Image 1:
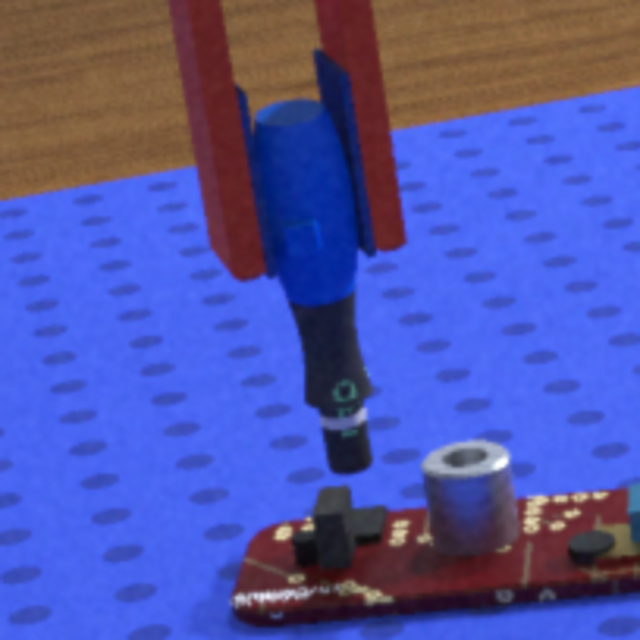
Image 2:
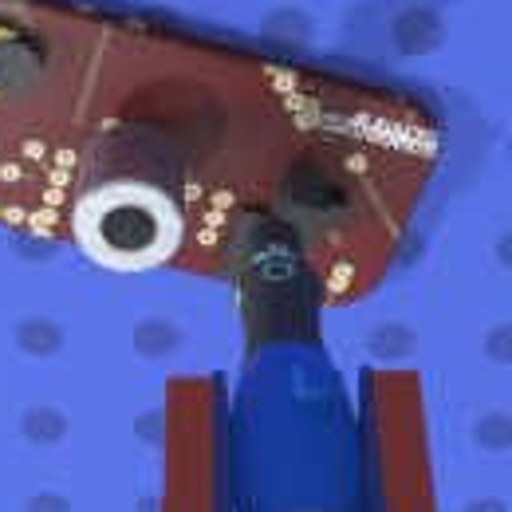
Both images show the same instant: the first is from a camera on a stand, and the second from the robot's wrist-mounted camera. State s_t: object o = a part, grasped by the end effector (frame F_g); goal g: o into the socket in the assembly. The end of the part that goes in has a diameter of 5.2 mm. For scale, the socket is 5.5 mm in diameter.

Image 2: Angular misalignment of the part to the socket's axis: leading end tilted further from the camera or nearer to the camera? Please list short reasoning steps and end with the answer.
Leading end at (273, 240)
30 mm back along its center line: (293, 437)
If it were straight, that would be at (281, 462)
The difference has a component of 23.9 px nearer to the camera
At about 9.66 px/mm, that's 23.9 / 9.66 = 2.5 mm
Its tail end leans asin(2.5 / 30) = 5° that way, so its leading end points further from the camera
Final answer: further
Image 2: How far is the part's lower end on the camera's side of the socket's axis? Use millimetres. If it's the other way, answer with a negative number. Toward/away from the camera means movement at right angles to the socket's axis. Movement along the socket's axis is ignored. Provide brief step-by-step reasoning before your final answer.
Image 2: leading end at (273, 240), socket at (128, 228)
Image 1: leading end at (351, 464), socket at (464, 457)
Let g be the gap along the axis, d the offset away from image 2's camera, and s the offset to the right in image 2
s ≈ 13.2 mm
In image 2 it looks 0.2 mm out along the axis: 0.57 g + 0.82 d - 0.05 s = 0.2
In image 1 it looks 1.0 mm out along the axis: 0.92 g + 0.38 d - 0.06 s = 1.0
Solving: g = 2.1 mm, d = -0.4 mm
Final answer: +0.4
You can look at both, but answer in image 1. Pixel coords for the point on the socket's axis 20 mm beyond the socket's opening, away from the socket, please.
(442, 296)
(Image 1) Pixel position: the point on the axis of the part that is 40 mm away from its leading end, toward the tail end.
(295, 143)
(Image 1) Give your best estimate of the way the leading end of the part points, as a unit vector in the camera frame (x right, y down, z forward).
[0.09, 0.89, 0.44]
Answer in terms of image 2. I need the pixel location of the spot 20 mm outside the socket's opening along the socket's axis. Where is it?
(119, 365)
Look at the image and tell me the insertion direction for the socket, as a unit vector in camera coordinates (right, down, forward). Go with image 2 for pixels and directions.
[0.00, -0.58, 0.81]
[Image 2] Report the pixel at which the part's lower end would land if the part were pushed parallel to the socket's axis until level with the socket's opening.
(272, 226)
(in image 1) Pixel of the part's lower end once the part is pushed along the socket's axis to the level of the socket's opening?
(353, 482)
